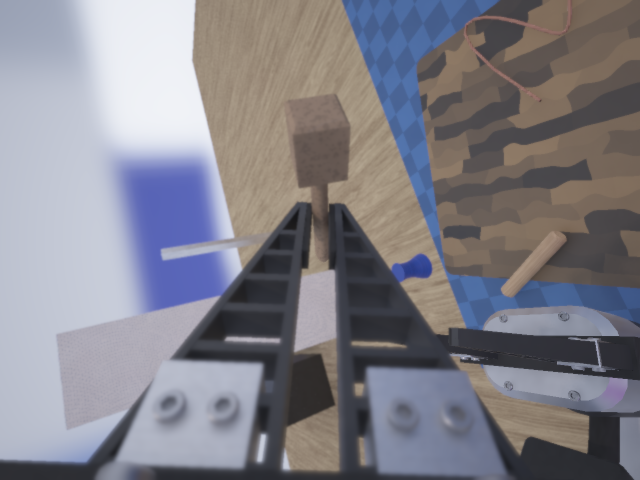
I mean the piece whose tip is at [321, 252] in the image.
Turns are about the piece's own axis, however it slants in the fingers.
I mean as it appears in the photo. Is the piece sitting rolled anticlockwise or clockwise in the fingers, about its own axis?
Anticlockwise
